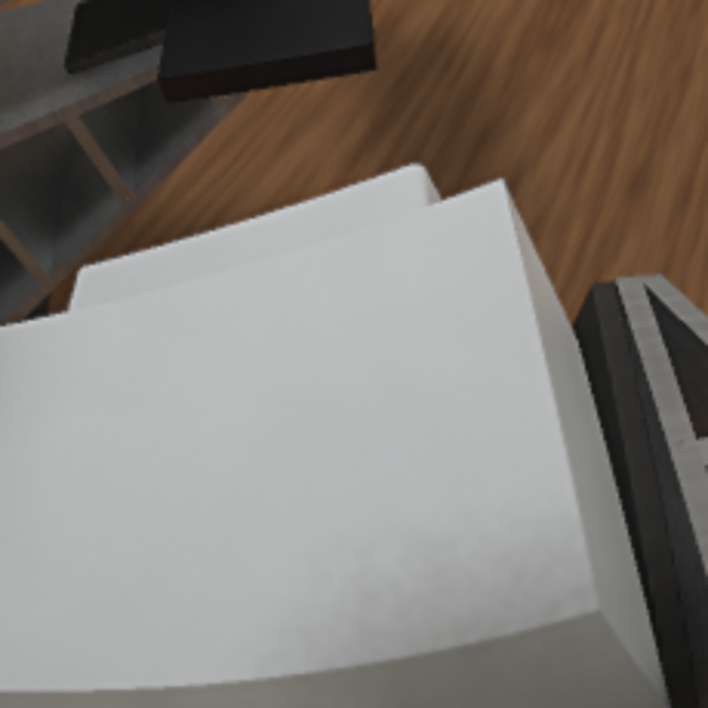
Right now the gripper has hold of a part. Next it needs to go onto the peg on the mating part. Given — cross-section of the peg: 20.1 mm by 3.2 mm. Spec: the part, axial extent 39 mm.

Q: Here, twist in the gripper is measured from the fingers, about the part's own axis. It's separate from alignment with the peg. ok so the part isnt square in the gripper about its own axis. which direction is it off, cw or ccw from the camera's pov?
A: ccw
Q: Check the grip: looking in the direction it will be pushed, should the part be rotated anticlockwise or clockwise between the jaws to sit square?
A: It should be rotated clockwise between the jaws.
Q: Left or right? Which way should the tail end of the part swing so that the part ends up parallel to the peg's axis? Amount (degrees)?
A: 1° right
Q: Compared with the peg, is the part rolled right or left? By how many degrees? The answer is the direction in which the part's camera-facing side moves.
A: 13° left
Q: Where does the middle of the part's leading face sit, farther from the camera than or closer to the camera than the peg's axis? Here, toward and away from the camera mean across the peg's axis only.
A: Farther
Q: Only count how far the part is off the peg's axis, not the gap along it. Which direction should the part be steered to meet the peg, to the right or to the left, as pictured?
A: It should be steered to the left.
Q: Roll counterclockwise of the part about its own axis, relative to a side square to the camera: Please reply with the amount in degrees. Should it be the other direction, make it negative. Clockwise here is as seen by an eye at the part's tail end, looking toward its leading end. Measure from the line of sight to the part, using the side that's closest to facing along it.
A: 28
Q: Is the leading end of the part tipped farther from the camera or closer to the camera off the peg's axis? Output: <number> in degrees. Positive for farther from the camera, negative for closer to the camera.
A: 6
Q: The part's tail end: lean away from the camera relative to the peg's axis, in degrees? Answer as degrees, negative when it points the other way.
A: -6
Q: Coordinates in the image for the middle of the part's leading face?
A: x=274, y=272
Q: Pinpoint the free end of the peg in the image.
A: x=266, y=75
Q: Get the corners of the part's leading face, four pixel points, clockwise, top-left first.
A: x=75, y=266, x=420, y=158, x=477, y=265, x=151, y=359
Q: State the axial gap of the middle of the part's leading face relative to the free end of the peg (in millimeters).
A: 19.8
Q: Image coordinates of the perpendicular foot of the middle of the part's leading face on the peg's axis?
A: x=259, y=237
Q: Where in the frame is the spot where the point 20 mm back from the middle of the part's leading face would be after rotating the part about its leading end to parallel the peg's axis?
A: x=267, y=494
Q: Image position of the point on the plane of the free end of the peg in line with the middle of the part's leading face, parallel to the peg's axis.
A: x=278, y=110
